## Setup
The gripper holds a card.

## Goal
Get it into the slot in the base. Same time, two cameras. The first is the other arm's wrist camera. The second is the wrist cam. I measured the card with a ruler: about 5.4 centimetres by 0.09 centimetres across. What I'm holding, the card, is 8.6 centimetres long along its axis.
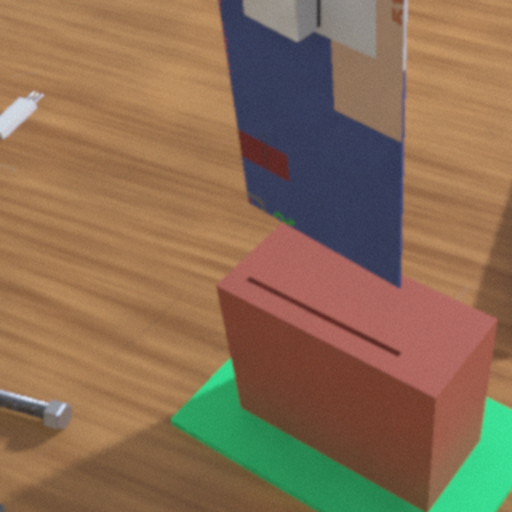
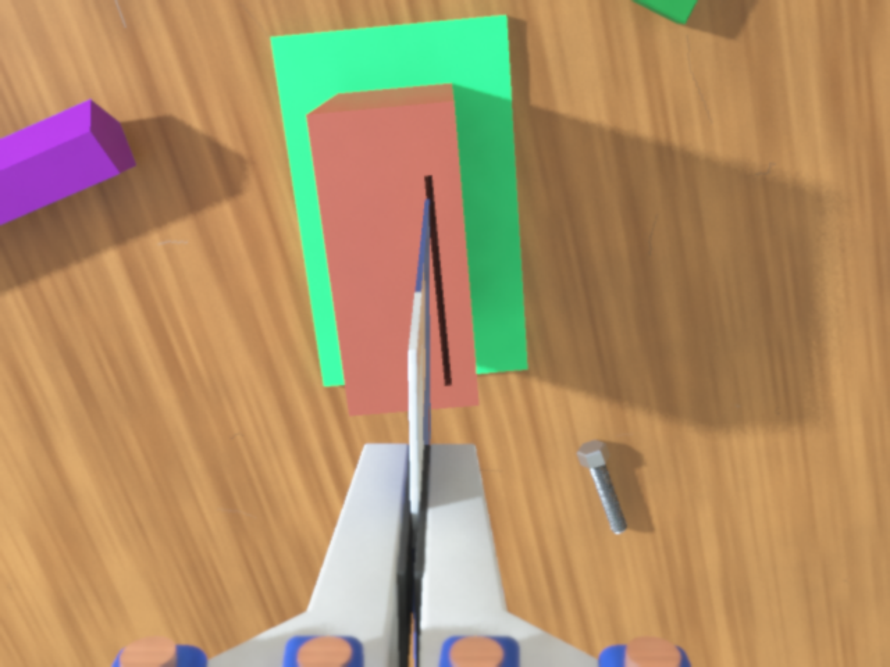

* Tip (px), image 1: [321, 243]
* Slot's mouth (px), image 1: [321, 315]
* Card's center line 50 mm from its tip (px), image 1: [310, 84]
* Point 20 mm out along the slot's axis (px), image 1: [317, 266]
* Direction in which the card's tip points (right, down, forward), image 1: [0.02, 0.62, 0.79]
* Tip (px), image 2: [428, 321]
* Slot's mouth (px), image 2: [438, 285]
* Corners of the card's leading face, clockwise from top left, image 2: [424, 205], [429, 205], [430, 426], [427, 426]
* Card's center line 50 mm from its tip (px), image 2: [422, 423]
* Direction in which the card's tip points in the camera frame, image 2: [-0.01, -0.35, 0.94]
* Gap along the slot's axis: 27 mm
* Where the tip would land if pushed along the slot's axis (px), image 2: [429, 284]
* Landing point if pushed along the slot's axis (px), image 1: [326, 311]
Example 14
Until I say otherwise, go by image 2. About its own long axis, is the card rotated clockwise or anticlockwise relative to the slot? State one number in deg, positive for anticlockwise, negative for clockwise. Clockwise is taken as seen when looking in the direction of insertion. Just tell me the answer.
-5
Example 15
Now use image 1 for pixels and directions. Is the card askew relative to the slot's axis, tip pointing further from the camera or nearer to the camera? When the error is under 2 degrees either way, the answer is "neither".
neither
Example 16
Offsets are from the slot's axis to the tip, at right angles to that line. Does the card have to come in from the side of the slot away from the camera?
Yes
